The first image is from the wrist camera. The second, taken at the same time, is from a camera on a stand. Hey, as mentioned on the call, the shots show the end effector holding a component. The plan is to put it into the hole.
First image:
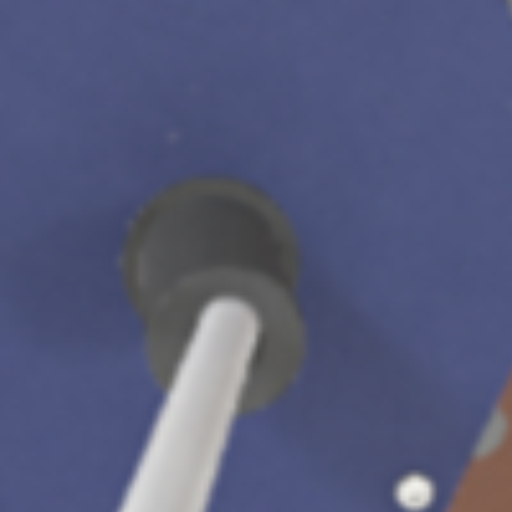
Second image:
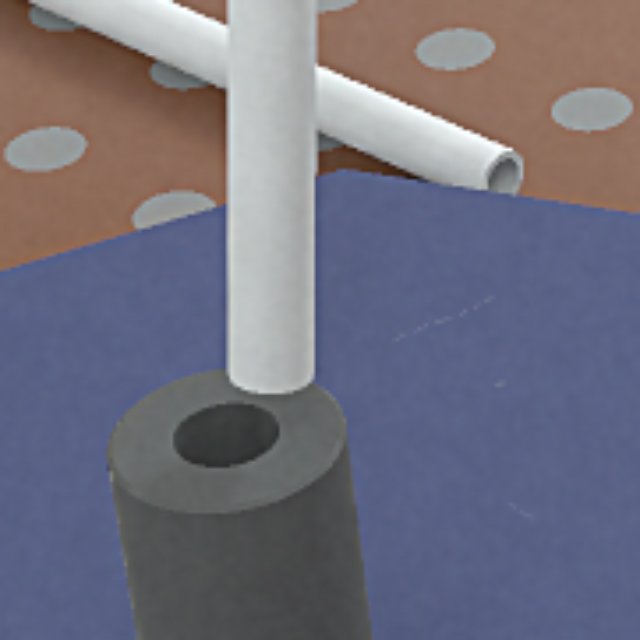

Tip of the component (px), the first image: [229, 326]
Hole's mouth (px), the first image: [226, 344]
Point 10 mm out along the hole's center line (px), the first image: [232, 376]
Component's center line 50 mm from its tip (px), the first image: [180, 463]
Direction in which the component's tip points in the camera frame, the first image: [0.12, -0.32, 0.94]
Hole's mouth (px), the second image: [226, 435]
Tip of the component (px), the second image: [271, 374]
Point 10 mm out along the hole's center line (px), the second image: [210, 326]
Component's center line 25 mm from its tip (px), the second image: [272, 63]
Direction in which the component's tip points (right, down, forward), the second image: [-0.05, 0.92, 0.39]
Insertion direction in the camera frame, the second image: [0.04, 0.84, 0.54]
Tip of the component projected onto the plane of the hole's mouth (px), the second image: [279, 431]
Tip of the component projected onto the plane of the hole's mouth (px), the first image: [226, 310]

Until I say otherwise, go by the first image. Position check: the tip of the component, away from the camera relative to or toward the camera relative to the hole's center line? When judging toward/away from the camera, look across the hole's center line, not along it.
Toward

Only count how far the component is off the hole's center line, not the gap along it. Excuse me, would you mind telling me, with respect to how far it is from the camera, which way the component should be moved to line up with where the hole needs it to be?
Farther from the camera

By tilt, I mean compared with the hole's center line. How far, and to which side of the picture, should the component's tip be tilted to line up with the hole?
8° to the left

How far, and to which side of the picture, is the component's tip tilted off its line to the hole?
8° to the right

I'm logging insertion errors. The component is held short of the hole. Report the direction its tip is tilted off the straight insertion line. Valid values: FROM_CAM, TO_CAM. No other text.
FROM_CAM

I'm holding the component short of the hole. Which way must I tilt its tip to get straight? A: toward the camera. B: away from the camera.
A
